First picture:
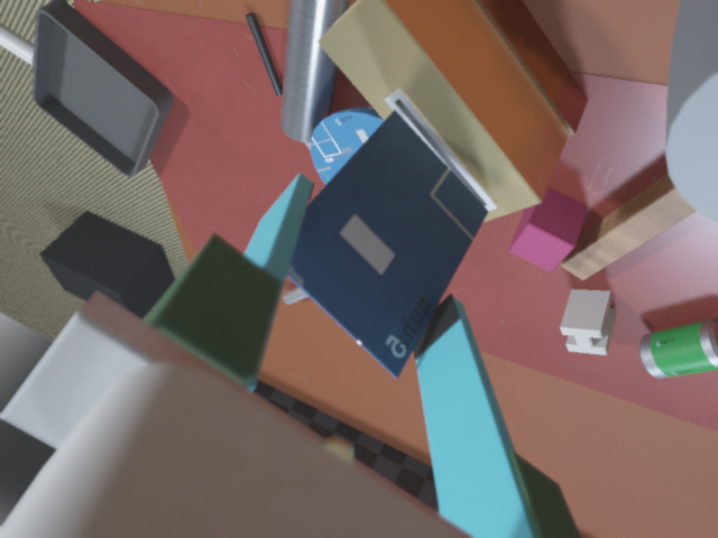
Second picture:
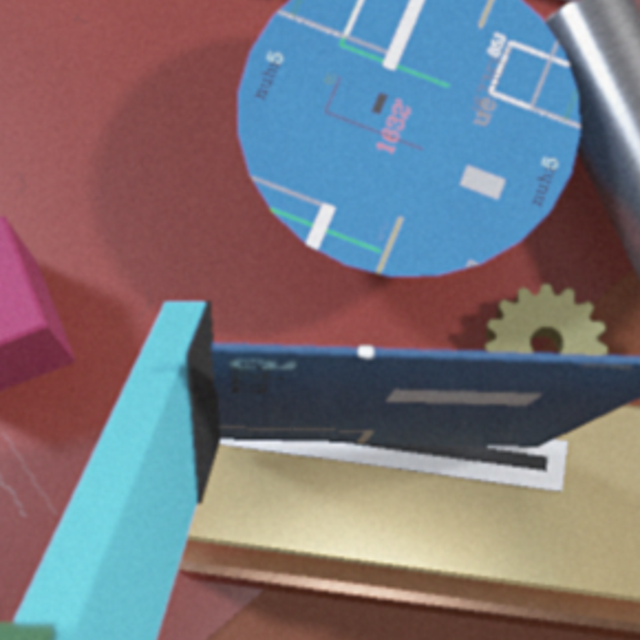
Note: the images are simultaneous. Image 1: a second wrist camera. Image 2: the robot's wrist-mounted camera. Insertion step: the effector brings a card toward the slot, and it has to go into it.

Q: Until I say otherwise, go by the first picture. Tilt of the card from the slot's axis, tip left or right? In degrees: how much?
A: right, 3°

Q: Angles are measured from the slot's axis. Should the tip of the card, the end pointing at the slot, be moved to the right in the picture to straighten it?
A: No

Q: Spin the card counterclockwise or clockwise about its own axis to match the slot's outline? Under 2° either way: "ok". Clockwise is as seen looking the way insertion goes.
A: clockwise

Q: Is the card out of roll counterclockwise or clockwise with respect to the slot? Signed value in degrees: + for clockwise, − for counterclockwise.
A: -7

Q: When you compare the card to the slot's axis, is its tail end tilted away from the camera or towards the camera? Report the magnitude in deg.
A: towards, 5°

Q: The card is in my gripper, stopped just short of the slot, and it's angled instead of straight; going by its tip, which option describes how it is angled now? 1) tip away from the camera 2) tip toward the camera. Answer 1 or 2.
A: 1

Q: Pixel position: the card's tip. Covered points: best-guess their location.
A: (442, 161)

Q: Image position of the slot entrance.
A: (442, 155)

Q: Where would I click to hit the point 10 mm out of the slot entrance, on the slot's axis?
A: (433, 171)

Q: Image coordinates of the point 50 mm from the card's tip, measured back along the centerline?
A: (386, 241)

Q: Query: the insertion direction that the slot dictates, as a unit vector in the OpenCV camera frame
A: [0.44, -0.71, 0.55]

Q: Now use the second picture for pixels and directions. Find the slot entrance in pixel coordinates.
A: (386, 441)

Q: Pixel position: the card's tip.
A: (381, 441)

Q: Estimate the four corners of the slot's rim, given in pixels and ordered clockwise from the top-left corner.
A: (225, 410), (548, 455), (547, 472), (222, 426)

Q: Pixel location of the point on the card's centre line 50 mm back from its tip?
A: (420, 400)

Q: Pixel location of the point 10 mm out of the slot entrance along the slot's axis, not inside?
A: (387, 430)

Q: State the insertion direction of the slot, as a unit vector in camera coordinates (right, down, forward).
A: [-0.06, 0.23, 0.97]

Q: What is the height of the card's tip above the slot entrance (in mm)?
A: 3.4 mm

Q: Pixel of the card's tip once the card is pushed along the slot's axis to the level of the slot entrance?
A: (380, 445)

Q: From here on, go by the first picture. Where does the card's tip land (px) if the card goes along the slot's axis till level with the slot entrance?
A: (445, 156)

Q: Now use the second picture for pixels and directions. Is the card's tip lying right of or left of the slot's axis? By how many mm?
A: left, 1.0 mm
